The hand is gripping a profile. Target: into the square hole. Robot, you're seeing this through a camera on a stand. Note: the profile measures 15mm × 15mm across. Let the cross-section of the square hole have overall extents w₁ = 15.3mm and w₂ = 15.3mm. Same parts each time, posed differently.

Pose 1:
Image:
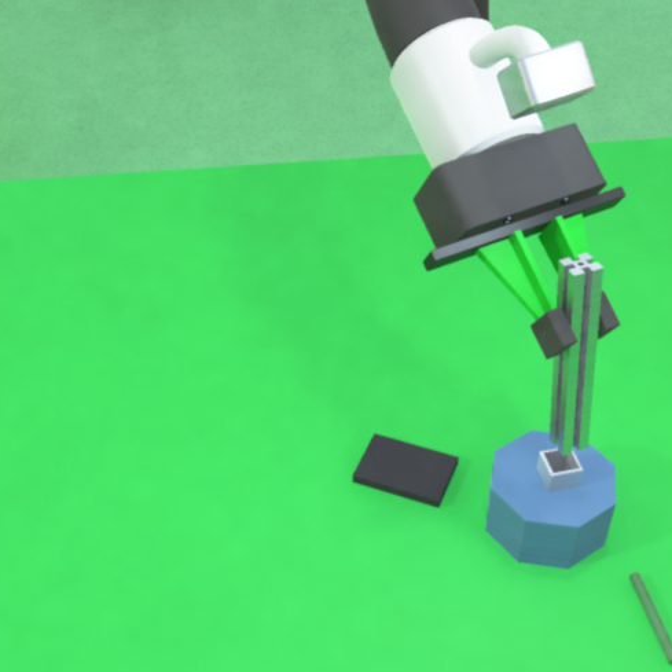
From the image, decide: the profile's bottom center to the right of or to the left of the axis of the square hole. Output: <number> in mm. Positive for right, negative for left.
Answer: 1.8
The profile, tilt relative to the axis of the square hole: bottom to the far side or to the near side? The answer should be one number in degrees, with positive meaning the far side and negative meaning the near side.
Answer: -5

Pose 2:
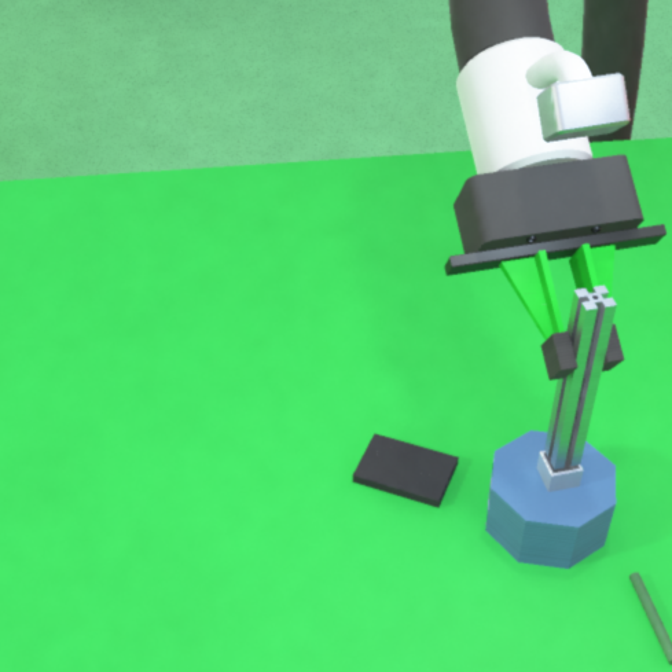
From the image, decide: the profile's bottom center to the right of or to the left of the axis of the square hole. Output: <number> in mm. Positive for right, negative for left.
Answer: 0.0
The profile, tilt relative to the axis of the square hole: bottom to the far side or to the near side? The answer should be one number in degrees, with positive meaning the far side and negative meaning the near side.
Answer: 0

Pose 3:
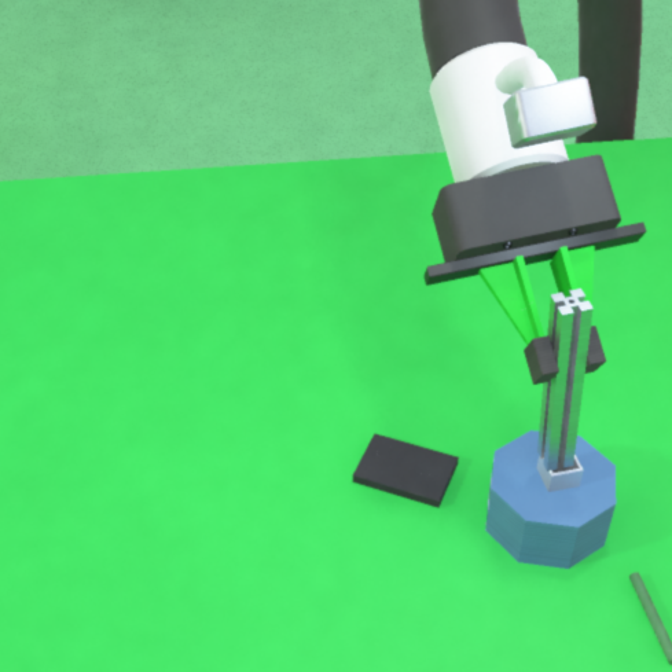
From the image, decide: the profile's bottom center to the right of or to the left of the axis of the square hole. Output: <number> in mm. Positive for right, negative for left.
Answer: -3.5
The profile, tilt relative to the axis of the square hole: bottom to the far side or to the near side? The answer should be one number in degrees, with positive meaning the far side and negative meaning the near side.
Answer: 2

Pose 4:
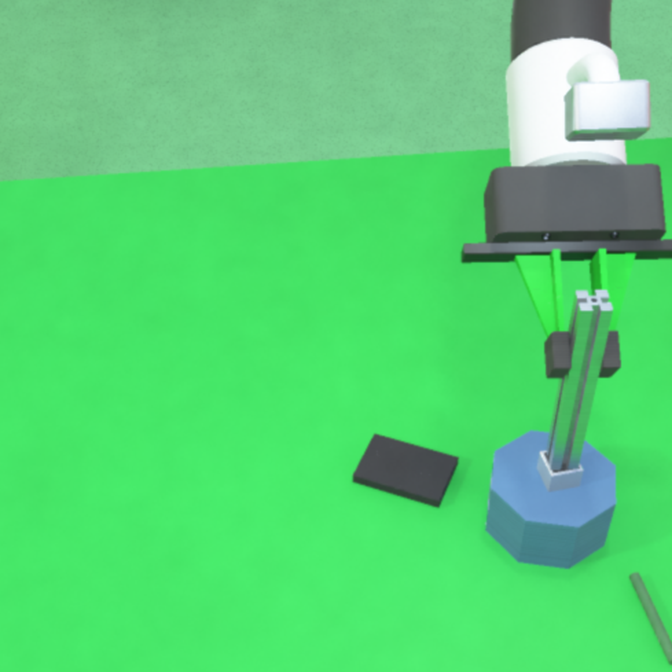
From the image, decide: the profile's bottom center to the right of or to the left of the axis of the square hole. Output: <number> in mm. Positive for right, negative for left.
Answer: 0.1
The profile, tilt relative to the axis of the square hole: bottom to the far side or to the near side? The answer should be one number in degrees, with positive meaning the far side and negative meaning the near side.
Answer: 0

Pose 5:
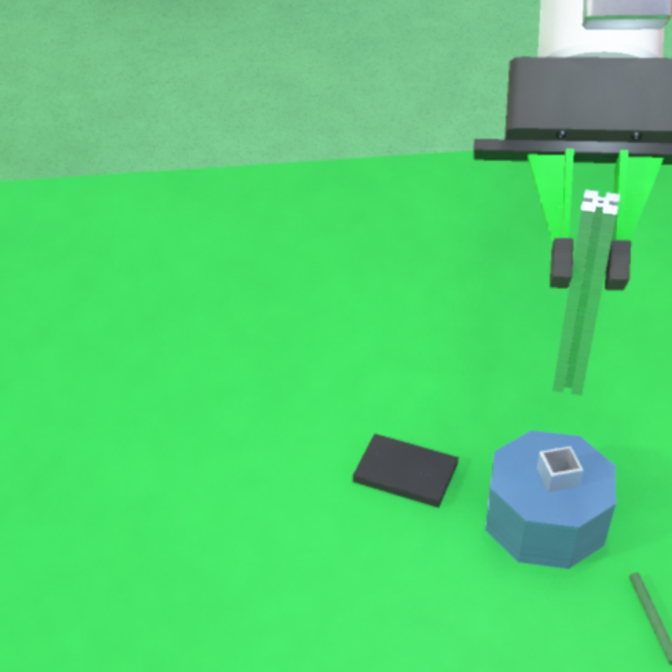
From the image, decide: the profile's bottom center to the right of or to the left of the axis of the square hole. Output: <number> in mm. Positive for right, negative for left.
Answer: -4.2
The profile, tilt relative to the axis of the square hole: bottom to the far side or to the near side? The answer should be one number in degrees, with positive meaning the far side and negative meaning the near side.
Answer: 1

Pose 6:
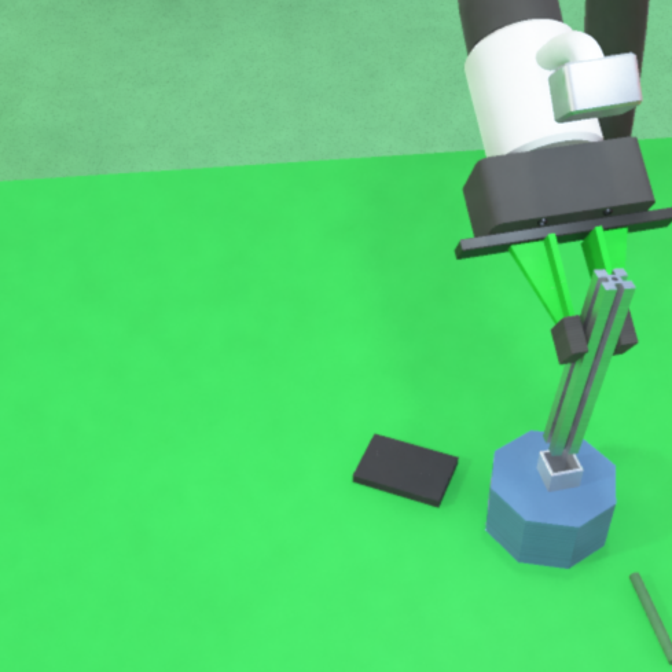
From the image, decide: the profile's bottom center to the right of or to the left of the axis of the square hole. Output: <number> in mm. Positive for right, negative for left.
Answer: -2.3
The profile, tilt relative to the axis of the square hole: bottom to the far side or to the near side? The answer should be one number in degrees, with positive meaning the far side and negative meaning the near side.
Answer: -3

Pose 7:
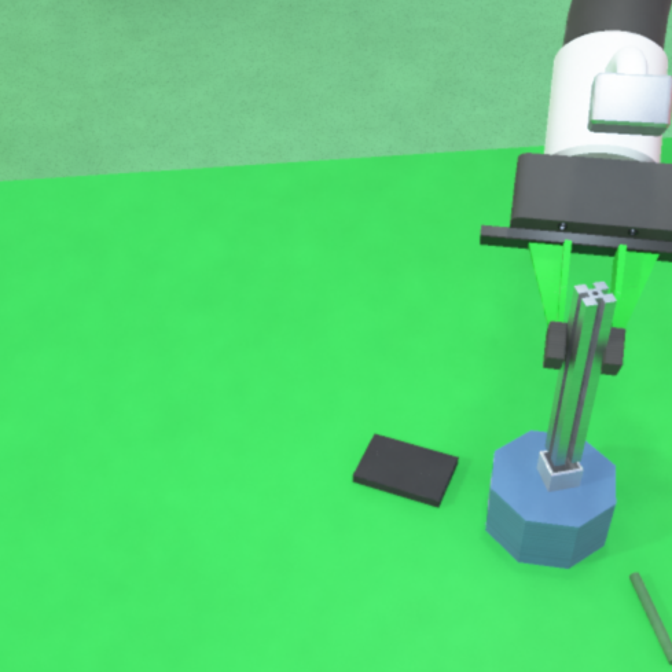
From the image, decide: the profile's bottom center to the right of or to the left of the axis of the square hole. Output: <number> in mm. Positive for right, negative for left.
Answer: -0.1
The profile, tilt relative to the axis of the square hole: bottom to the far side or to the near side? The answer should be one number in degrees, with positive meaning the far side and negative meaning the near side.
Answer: 0
